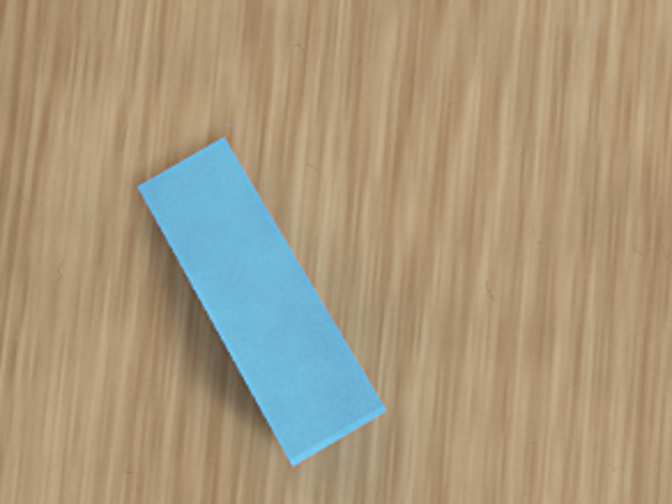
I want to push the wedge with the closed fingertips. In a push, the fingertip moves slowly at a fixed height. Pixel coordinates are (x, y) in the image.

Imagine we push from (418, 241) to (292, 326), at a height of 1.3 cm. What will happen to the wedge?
It slides along with almost no turn.

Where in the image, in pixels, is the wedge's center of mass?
(280, 334)

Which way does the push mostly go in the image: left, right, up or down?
left
